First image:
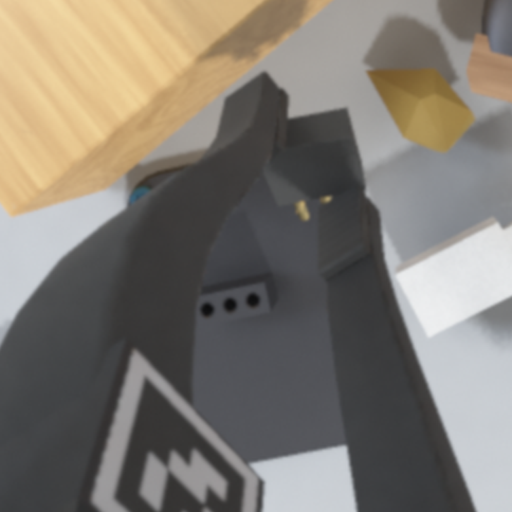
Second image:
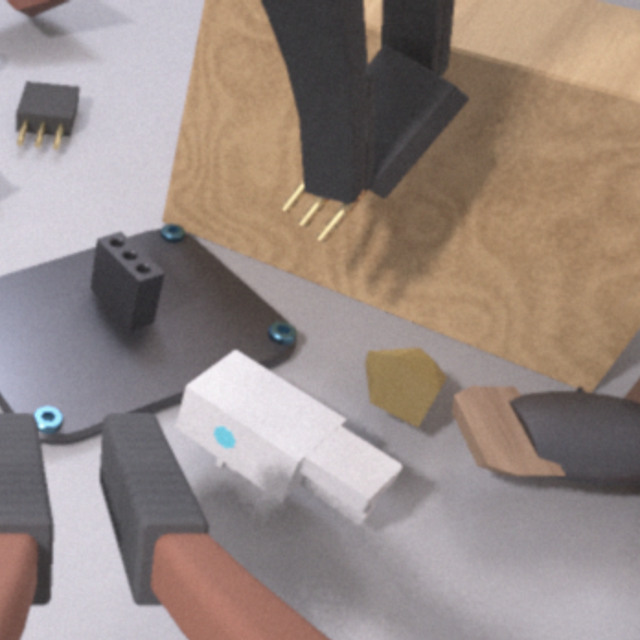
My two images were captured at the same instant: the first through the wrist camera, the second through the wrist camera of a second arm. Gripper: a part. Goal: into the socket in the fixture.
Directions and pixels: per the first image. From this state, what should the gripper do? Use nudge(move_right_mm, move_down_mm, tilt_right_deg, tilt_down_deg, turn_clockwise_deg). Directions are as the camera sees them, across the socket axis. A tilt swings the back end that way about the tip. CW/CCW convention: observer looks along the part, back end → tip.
nudge(-22.7, 22.3, 6, 32, -2)
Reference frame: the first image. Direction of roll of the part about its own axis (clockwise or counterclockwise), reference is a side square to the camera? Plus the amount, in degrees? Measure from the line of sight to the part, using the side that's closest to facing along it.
clockwise, 10 deg
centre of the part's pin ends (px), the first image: [329, 211]
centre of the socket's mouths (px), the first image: [229, 305]
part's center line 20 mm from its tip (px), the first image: [312, 161]
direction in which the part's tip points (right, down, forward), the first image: [0.19, 0.54, 0.82]
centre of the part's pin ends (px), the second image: [302, 225]
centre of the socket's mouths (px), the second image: [130, 255]
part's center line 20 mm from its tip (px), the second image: [380, 127]
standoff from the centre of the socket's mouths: 19.2 mm
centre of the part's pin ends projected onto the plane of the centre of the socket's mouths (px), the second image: [274, 307]
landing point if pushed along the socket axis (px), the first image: [336, 201]
